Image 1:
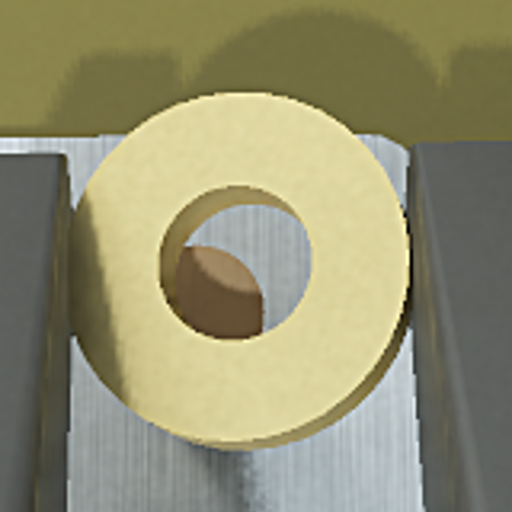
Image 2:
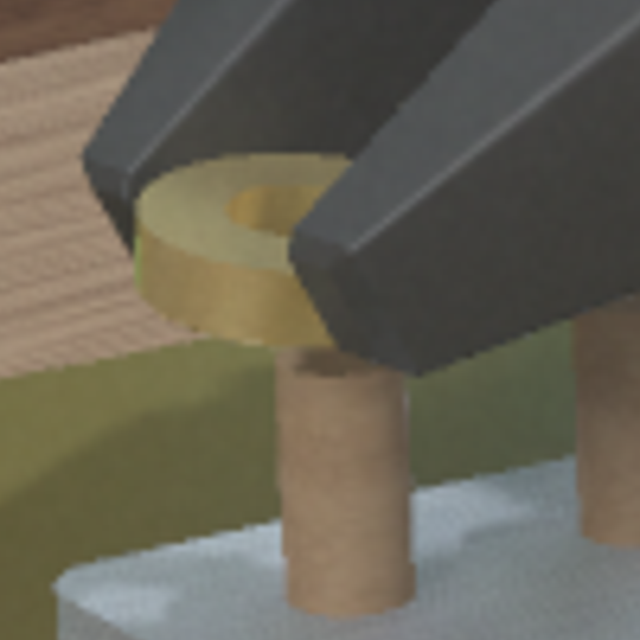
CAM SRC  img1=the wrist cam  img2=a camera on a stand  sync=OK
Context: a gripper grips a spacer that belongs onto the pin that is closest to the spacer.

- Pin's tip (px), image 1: [196, 313]
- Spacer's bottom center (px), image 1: [249, 278]
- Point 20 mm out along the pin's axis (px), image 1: [187, 252]
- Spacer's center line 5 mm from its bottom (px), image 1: [236, 263]
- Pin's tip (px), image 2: [340, 358]
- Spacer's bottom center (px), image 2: [293, 287]
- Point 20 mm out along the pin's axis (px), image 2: [327, 60]
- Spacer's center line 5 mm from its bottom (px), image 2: [295, 217]
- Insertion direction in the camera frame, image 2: [0.07, 0.96, 0.27]
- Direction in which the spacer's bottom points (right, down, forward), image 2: [0.00, 0.91, 0.41]
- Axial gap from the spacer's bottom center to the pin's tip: 4.4 mm
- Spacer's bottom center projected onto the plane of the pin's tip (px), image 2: [295, 350]
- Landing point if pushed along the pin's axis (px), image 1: [249, 290]
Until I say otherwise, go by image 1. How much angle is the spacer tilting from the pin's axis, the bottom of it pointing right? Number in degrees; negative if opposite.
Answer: 9
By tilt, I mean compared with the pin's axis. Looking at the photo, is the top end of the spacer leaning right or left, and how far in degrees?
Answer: Left, 9°
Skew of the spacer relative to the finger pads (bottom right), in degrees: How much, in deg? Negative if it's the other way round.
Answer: 9
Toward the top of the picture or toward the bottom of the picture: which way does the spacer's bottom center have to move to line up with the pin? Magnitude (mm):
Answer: 1.5 mm down
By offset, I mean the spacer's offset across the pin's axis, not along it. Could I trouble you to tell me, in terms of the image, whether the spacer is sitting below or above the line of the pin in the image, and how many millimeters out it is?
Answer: Above, 1.5 mm
